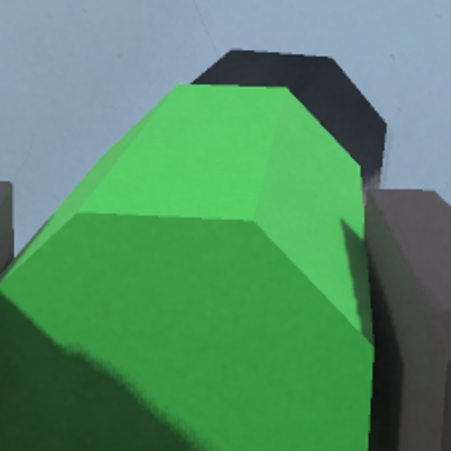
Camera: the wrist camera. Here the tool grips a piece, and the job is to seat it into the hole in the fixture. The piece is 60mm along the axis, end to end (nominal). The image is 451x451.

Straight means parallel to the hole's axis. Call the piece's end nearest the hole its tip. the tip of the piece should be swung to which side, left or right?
left
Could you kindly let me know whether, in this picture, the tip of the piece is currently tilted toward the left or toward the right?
The tip is tilted toward the right.
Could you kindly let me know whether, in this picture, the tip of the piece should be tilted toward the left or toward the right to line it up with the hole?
The tip should be tilted toward the left.
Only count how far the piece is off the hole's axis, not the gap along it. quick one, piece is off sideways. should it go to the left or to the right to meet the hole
to the right
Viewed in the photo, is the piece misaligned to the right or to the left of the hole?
Left
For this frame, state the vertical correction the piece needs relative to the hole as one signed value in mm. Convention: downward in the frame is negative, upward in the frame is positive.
+1.1 mm
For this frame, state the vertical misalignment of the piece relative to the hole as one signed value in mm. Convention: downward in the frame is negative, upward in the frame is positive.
-1.1 mm
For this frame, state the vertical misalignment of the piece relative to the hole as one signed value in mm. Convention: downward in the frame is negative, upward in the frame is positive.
-1.1 mm
